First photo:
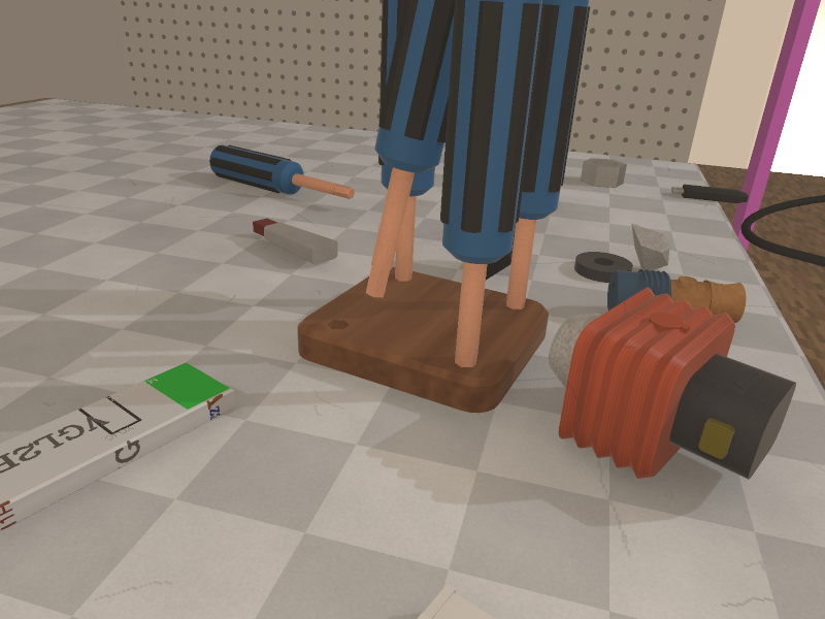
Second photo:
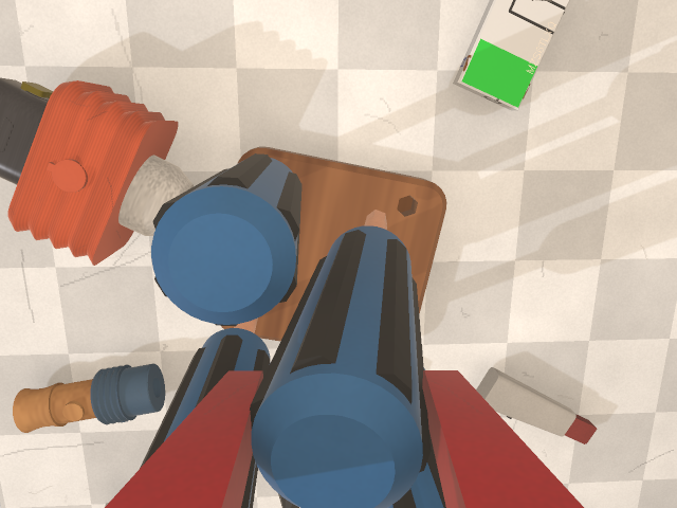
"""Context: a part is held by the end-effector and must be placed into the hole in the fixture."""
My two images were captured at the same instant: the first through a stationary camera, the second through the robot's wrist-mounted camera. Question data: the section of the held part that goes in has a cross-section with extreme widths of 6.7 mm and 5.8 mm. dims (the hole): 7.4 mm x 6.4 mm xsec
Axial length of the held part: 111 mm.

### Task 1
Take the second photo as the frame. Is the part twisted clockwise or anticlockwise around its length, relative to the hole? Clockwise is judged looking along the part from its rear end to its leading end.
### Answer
anticlockwise
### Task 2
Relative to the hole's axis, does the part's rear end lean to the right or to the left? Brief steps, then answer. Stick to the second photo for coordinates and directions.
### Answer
Leading end at (377, 219)
50 mm back along its center line: (367, 273)
If it were straight, that would be at (408, 261)
The difference has a component of 40.2 px to the left
At about 4.56 px/mm, that's 40.2 / 4.56 = 8.8 mm
Its rear end leans asin(8.8 / 50) = 10° that way, so its leading end points to the right
=> left
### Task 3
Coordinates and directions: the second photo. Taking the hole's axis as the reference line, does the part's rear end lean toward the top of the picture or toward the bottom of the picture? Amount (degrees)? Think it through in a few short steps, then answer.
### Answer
Leading end at (377, 219)
50 mm back along its center line: (367, 273)
If it were straight, that would be at (408, 261)
The difference has a component of 12.7 px toward the bottom of the picture
At about 4.42 px/mm, that's 12.7 / 4.42 = 2.9 mm
Its rear end leans asin(2.9 / 50) = 3° that way, so its leading end points toward the top of the picture
=> 3° down
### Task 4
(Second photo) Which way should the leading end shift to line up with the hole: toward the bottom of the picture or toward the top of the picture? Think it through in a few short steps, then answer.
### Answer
Leading end at (377, 219), hole at (407, 205)
Gap along the axis ≈ 12.1 mm
Pushed straight in, it lands at (372, 212)
Its miss has a component of 6.5 px toward the bottom of the picture
Scale that way ≈ 2.97 px/mm
Offset = 6.5 / 2.97 = 2.2 mm
=> up
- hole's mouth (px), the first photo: (338, 324)
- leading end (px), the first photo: (375, 294)
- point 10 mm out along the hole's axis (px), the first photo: (337, 297)
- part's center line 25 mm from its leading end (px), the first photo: (391, 221)
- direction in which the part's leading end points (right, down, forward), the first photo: [-0.23, 0.88, 0.42]
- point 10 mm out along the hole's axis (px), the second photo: (413, 210)
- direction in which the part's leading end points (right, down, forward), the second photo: [0.11, -0.32, 0.94]
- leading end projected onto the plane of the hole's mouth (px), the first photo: (374, 327)
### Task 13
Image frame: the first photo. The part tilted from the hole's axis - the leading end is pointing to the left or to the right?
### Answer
left
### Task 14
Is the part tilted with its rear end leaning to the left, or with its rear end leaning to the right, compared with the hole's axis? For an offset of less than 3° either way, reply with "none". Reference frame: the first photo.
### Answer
right
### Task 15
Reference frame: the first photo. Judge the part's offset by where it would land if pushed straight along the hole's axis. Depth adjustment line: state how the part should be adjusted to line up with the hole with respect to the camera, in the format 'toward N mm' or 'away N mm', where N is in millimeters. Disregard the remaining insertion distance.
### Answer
away 2.0 mm
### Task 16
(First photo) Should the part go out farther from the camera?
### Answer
Yes
